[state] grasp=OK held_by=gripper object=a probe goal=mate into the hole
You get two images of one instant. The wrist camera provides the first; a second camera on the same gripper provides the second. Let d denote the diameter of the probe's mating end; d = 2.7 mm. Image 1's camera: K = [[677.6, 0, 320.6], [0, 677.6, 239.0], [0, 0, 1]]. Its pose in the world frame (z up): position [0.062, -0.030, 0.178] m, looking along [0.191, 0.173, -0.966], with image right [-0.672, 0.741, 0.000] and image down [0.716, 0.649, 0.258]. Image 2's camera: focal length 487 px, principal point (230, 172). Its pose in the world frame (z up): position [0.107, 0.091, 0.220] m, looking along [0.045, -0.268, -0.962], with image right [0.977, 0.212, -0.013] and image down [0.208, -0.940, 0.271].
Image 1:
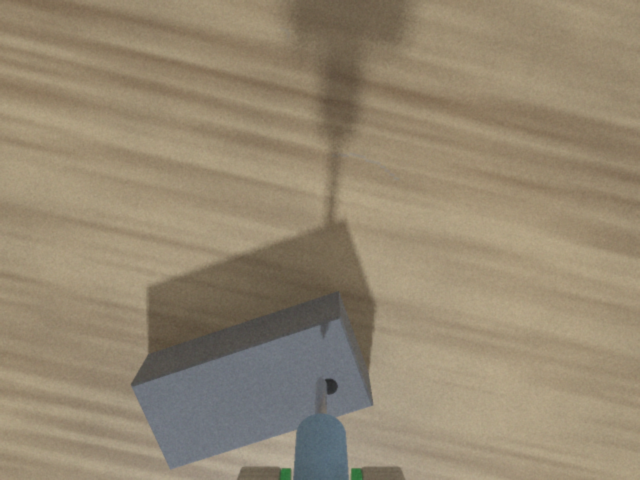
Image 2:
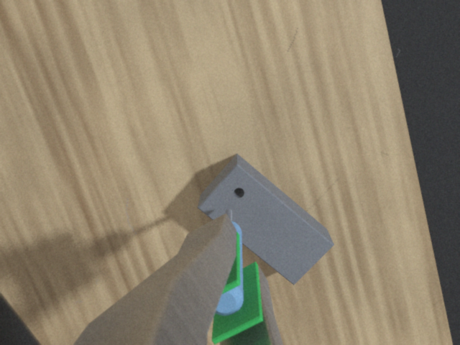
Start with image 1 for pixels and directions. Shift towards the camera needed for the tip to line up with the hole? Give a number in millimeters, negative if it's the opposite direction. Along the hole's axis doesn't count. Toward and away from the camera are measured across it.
-6.1
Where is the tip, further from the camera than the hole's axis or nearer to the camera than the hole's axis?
nearer
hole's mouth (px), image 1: (328, 386)
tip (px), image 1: (321, 376)
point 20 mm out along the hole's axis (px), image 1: (329, 427)
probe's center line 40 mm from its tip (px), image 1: (321, 472)
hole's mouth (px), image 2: (239, 192)
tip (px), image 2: (228, 208)
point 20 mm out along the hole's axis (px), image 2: (239, 208)
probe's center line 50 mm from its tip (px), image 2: (226, 261)
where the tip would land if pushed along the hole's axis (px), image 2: (229, 203)
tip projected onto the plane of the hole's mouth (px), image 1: (321, 364)
